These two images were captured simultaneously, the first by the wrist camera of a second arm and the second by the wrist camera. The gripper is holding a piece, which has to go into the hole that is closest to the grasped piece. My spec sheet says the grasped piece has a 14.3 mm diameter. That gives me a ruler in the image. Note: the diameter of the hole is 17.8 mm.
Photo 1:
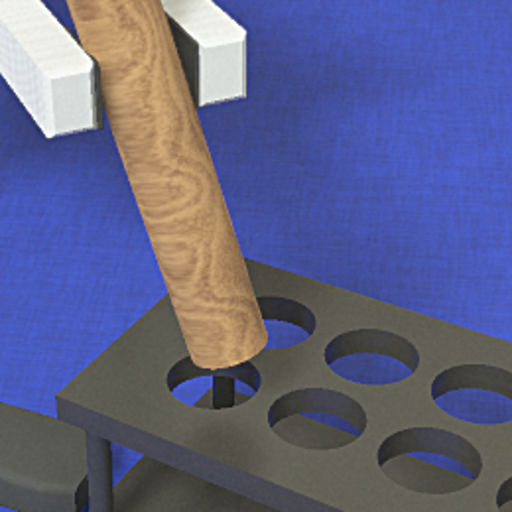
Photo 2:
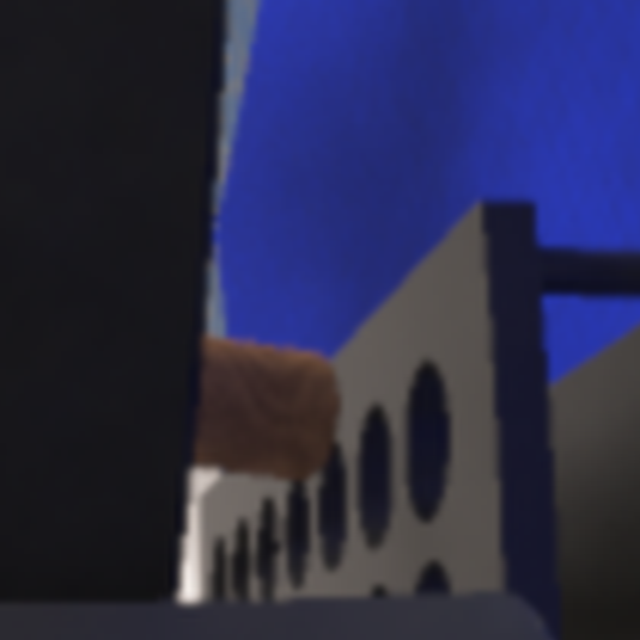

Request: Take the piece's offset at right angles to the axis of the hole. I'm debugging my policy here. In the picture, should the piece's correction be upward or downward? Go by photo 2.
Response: Downward
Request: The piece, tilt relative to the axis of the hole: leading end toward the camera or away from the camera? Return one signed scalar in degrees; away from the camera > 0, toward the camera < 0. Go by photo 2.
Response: 18
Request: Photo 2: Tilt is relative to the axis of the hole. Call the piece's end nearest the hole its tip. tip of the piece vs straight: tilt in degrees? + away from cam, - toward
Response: +18°
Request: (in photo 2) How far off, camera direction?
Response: 6.1 mm too far from the camera.
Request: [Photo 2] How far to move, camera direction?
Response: 6.1 mm toward the camera.
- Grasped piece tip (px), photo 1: (229, 346)
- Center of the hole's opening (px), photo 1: (213, 379)
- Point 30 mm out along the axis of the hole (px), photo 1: (214, 246)
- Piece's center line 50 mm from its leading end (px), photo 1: (144, 93)
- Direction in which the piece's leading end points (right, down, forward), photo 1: [0.34, 0.82, 0.46]
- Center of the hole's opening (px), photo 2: (426, 441)
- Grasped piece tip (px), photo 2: (306, 416)
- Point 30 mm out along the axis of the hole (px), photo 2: (156, 438)
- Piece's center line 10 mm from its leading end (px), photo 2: (227, 405)
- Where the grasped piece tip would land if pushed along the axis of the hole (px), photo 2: (410, 418)
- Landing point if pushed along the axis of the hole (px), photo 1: (228, 399)
